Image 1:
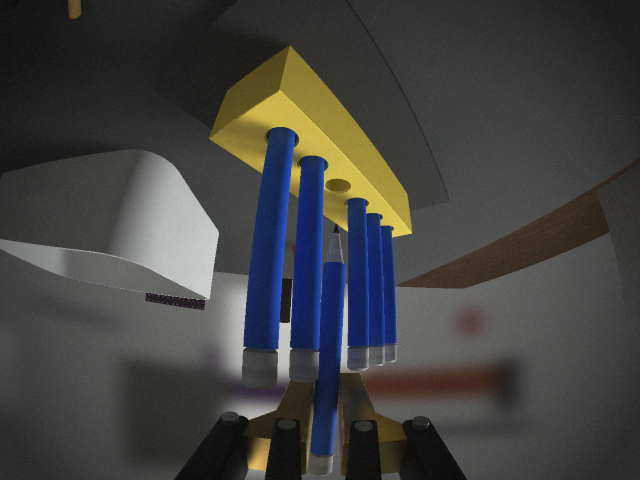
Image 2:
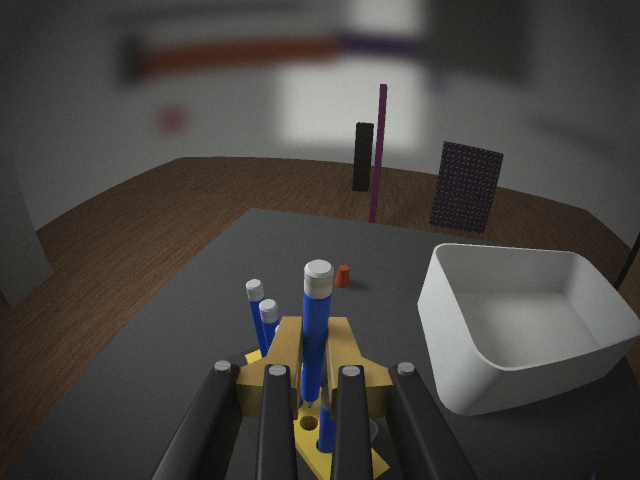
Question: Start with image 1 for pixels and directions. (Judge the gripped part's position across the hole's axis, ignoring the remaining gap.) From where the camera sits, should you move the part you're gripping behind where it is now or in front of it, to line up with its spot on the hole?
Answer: In front
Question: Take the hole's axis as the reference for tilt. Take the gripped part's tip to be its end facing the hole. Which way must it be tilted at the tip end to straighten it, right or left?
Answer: left
